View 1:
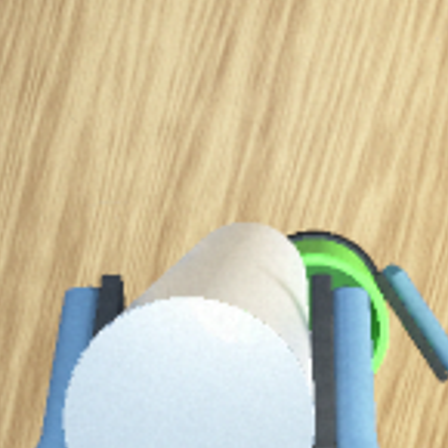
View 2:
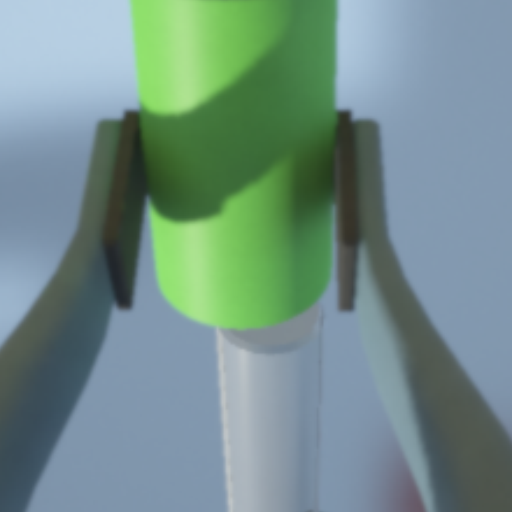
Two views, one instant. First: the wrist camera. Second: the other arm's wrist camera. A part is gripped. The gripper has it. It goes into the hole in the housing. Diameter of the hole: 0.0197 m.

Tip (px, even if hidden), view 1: [245, 282]
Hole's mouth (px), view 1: [313, 330]
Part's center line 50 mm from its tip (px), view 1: [226, 329]
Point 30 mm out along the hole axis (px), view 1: [312, 356]
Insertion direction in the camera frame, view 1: [0.01, -0.10, 0.99]
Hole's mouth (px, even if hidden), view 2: [244, 269]
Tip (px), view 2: [270, 311]
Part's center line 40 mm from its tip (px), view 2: [273, 476]
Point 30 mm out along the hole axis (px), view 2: [251, 419]
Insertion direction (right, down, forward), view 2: [0.00, -0.84, -0.55]
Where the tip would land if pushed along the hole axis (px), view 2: [267, 211]
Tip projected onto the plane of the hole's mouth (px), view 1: [252, 271]

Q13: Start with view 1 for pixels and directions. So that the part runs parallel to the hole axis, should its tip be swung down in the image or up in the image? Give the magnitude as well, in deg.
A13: Down, 0.8°

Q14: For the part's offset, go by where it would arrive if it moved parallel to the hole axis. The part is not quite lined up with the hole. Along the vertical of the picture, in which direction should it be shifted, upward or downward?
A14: Downward

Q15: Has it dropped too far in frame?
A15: No

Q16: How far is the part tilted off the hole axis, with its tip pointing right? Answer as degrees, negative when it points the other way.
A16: -0.9

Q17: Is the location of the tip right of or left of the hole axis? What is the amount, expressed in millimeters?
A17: Left, 8.9 mm

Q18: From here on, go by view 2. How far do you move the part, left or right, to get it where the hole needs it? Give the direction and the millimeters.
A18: 3.3 mm left

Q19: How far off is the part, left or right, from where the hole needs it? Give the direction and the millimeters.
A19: 3.3 mm right
